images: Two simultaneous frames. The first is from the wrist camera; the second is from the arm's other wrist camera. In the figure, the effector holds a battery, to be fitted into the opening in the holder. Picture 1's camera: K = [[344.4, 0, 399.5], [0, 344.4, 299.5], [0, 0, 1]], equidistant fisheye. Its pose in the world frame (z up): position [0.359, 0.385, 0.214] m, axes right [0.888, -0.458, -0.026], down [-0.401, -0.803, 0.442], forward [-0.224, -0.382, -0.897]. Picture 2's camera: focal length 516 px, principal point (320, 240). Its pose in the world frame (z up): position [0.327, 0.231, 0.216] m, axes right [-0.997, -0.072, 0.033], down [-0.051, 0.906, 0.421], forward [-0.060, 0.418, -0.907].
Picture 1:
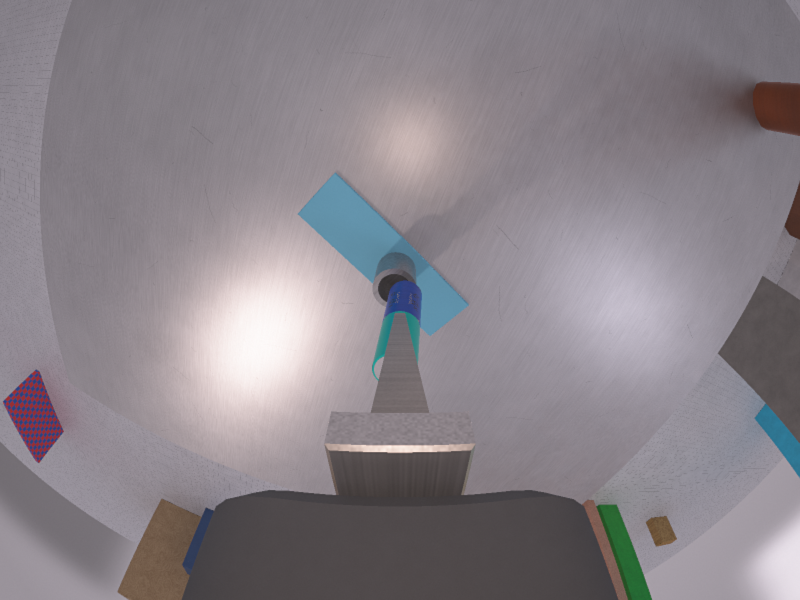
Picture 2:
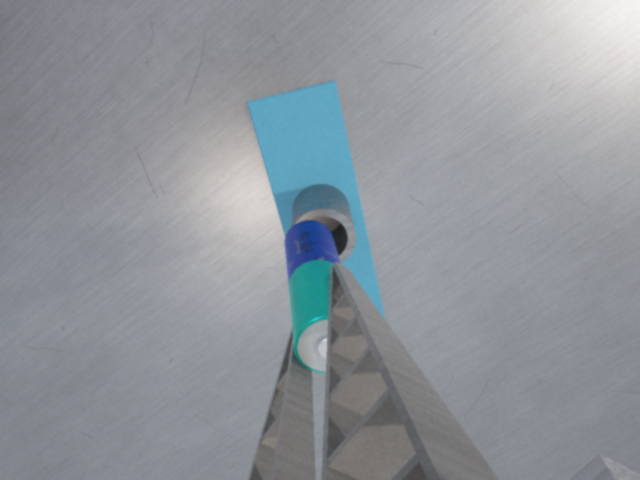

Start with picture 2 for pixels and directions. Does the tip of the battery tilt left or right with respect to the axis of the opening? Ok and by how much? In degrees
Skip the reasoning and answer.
4° left

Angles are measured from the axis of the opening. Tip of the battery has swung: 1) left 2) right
1

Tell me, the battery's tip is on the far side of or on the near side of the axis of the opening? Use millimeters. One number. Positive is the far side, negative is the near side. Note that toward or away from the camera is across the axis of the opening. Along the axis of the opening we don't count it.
-3.3

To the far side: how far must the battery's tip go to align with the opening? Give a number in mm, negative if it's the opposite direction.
3.3
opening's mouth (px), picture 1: (394, 289)
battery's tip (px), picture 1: (405, 295)
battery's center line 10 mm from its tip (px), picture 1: (404, 303)
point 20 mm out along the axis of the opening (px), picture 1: (392, 304)
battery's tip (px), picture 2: (308, 242)
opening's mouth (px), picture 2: (323, 239)
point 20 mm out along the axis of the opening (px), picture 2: (325, 262)
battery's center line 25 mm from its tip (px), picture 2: (314, 273)
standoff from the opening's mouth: 8.8 mm
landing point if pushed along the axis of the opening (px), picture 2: (308, 232)
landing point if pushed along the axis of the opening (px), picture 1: (405, 288)

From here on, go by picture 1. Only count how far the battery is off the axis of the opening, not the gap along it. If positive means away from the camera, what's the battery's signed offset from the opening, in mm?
-0.9 mm

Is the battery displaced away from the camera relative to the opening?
No
